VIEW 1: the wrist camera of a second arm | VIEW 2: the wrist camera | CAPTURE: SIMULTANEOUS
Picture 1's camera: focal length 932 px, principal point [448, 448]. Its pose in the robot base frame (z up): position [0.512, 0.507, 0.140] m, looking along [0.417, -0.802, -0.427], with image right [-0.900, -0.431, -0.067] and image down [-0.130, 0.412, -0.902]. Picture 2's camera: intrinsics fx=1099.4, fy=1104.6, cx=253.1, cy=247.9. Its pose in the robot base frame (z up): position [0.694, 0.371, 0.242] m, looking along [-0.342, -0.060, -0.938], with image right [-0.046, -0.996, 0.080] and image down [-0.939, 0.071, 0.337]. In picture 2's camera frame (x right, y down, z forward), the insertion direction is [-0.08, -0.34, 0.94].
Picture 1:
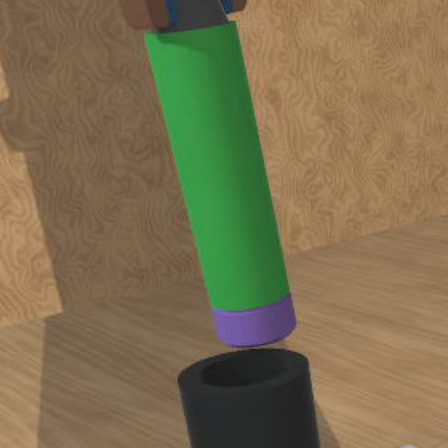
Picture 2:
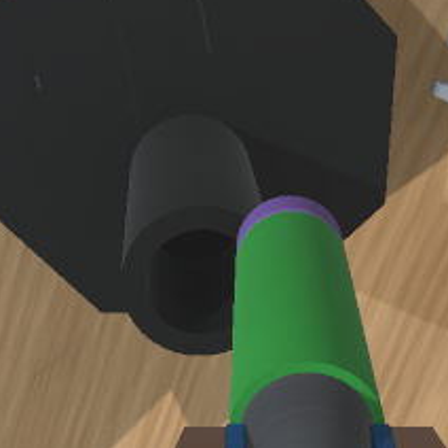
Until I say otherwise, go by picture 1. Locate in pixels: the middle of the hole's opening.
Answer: [243, 370]
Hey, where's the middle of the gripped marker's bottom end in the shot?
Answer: [258, 334]
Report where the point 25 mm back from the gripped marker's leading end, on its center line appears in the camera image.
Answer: [232, 218]
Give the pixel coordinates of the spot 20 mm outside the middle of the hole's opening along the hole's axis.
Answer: [226, 271]
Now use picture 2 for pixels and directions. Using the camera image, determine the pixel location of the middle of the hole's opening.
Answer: [201, 282]
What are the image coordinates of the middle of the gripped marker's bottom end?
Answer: [289, 244]
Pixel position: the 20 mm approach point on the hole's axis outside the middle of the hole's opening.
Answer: [206, 333]
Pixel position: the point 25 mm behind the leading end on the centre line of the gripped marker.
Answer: [295, 305]
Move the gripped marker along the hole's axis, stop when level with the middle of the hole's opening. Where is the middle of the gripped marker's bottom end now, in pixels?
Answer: [287, 239]
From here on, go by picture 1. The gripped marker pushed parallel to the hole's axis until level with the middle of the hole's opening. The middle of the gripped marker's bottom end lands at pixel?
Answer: [260, 344]
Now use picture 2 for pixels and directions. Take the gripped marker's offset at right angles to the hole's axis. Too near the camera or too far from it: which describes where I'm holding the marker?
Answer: Too near the camera.
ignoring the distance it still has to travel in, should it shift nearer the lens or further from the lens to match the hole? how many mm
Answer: further from the lens, 4 mm
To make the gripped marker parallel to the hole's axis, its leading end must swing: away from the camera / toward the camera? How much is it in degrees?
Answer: Toward, 1 degree
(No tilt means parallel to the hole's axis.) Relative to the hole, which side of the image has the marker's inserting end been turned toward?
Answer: Right
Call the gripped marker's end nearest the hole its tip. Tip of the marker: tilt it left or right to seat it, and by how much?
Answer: Left by 4°
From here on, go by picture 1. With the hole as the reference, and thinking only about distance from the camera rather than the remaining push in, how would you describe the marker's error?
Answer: Further from the camera than the target
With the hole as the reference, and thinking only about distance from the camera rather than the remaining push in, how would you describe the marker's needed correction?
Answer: Closer to the camera
